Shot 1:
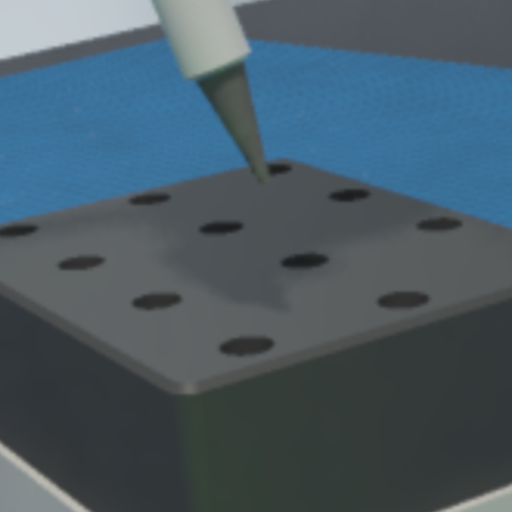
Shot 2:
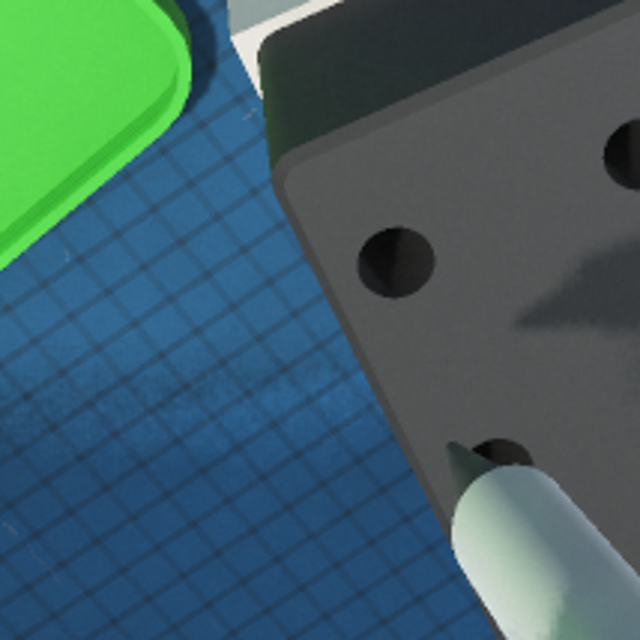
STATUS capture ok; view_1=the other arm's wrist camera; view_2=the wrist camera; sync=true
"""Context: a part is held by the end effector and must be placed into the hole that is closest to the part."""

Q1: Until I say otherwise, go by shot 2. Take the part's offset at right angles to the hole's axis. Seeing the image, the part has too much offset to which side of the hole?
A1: The right

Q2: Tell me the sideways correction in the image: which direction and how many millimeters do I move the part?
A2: Left, 1 mm

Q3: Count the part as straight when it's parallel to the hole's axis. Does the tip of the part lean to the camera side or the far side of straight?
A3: It leans to the far side, by 15°.

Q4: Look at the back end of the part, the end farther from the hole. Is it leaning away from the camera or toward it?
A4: Toward it

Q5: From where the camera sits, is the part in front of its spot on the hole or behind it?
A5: behind

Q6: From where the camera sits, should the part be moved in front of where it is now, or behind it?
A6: in front

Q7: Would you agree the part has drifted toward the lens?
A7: No

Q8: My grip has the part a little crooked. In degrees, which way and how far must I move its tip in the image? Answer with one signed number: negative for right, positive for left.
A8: -10°
